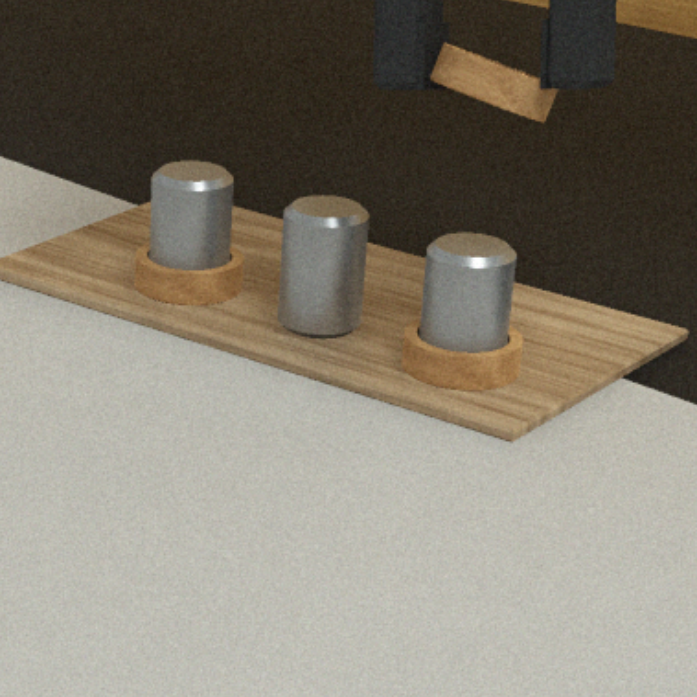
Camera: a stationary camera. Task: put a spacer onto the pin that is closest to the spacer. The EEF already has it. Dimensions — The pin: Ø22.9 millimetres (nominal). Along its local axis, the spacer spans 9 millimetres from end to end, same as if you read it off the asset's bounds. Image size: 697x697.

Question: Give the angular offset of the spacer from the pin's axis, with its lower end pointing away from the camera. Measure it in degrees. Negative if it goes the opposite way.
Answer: -14

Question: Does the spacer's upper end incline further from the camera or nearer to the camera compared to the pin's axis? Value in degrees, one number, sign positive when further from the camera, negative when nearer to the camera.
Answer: 14

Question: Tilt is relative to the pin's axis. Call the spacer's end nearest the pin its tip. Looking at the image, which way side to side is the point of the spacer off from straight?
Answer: Left

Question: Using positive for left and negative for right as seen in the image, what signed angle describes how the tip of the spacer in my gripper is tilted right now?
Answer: 17°

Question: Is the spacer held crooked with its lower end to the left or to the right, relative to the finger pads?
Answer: Left

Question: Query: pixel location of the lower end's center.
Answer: [486, 100]

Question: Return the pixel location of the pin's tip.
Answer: [472, 244]

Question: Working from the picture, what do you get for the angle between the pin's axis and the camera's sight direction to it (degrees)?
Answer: 71

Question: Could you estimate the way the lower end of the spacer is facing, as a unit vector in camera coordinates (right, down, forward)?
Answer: [-0.34, 0.91, 0.25]

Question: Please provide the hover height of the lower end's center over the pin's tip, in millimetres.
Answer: 37.9

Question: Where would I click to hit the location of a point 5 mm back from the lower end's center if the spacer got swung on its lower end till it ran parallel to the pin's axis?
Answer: [488, 81]

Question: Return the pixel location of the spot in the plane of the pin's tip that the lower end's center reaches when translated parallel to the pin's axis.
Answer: [472, 243]
